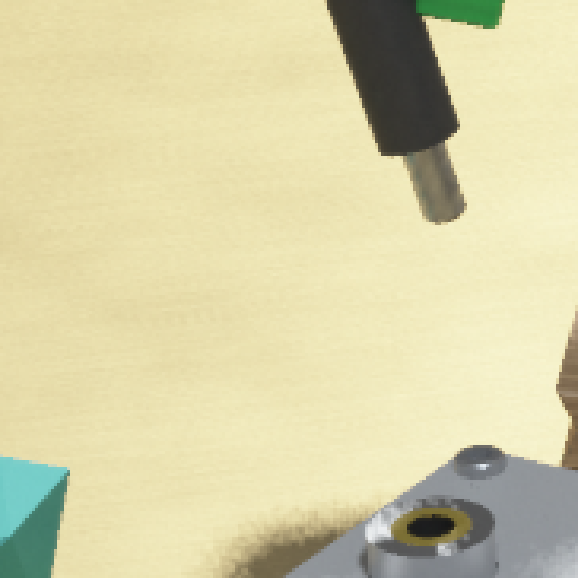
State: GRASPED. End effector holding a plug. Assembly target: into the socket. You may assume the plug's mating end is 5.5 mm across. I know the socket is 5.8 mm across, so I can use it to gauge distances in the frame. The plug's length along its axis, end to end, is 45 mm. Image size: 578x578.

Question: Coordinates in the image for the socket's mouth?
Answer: (430, 526)

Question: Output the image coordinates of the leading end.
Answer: (447, 217)

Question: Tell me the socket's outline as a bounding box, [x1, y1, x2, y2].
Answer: [406, 515, 455, 538]

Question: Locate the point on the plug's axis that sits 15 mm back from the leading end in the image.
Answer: (409, 108)

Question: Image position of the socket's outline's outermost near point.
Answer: (431, 538)

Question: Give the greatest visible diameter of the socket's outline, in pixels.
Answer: 50 px

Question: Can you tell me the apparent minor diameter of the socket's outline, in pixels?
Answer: 23 px

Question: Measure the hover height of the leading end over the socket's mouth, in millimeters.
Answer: 27.3 mm

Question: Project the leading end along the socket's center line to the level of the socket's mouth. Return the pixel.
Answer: (459, 416)

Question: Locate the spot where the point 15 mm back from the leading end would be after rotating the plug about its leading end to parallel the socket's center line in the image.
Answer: (440, 104)

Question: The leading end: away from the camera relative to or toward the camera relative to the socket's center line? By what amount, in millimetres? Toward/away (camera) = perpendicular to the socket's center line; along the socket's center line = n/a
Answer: away, 29.1 mm

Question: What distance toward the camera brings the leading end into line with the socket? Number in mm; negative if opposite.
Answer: 29.1

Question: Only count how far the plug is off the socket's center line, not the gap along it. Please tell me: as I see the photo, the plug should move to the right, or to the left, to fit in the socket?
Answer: To the left

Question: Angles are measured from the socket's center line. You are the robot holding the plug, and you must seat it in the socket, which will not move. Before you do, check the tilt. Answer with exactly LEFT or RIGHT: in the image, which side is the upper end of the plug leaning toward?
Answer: LEFT

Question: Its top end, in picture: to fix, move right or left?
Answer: right
